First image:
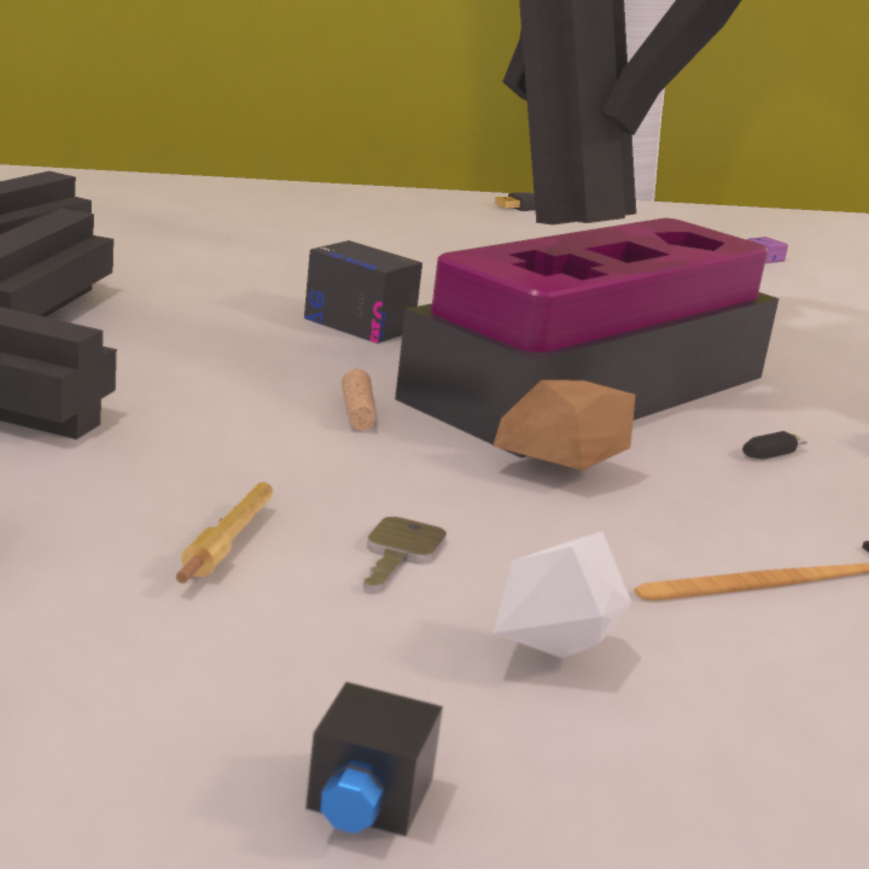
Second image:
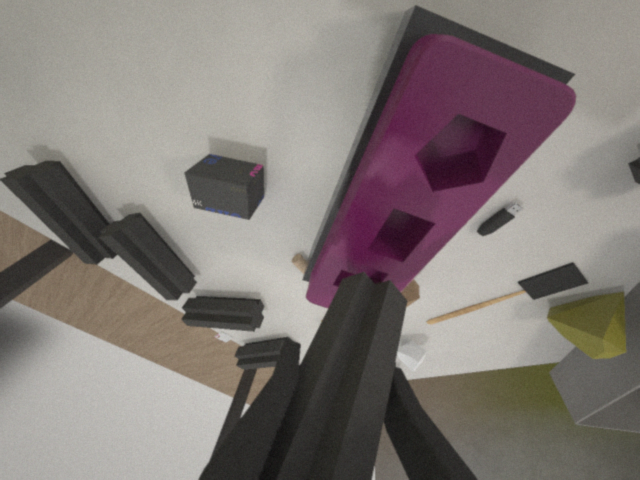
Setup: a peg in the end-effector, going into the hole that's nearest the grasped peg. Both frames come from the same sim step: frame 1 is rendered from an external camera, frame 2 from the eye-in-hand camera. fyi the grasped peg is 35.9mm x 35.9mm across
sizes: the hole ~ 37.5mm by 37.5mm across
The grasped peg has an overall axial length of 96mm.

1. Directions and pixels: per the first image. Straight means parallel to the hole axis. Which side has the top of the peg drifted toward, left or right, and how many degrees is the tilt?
Left, 13°
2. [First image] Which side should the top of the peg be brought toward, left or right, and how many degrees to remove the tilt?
Right, 13°
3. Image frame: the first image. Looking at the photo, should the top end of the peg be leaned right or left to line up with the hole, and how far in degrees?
Right, 13°
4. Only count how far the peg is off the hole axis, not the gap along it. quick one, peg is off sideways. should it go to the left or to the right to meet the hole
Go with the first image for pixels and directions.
to the left
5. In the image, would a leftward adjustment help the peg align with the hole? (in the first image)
Yes
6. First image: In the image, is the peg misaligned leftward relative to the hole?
No
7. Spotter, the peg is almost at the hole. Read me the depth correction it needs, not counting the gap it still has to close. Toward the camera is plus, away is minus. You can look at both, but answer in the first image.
+10.7 mm
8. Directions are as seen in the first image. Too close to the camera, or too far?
Too far.
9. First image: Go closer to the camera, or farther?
Closer.
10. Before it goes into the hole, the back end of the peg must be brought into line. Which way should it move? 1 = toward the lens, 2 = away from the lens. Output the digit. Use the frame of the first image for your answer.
1
